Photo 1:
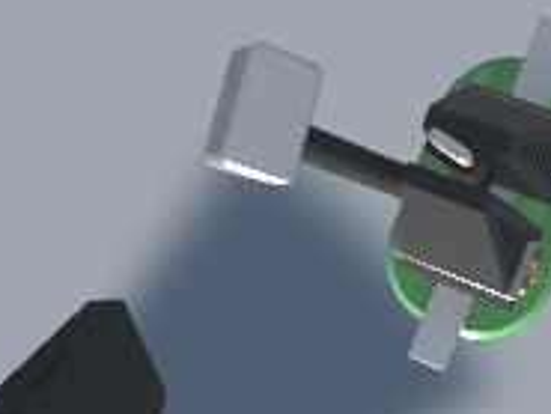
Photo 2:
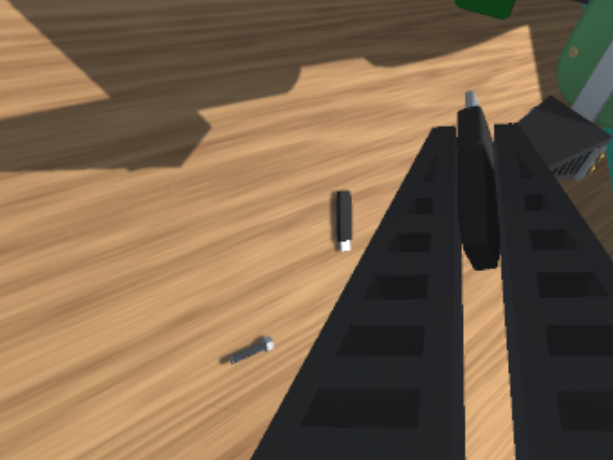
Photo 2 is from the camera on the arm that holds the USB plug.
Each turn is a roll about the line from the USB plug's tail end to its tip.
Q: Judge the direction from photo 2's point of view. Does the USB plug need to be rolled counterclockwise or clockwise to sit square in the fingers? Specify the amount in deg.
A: Clockwise, 14 degrees
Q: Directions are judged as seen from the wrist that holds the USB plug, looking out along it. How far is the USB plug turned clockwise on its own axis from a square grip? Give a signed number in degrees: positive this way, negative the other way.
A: -14
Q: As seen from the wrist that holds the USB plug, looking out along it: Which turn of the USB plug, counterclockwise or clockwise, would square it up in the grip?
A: Clockwise
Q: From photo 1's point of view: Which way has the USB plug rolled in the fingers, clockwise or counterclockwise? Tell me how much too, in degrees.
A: Clockwise, 14 degrees
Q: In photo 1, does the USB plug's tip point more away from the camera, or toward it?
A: Toward
